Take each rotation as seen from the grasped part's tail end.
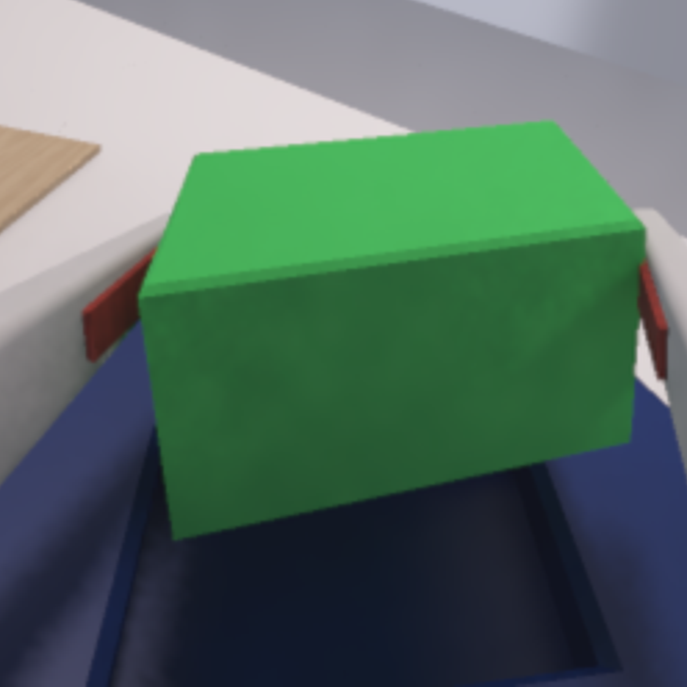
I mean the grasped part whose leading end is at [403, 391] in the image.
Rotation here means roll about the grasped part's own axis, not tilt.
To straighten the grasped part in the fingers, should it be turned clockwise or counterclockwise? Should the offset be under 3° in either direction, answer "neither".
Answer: Clockwise
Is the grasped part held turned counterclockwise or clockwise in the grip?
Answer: Counterclockwise
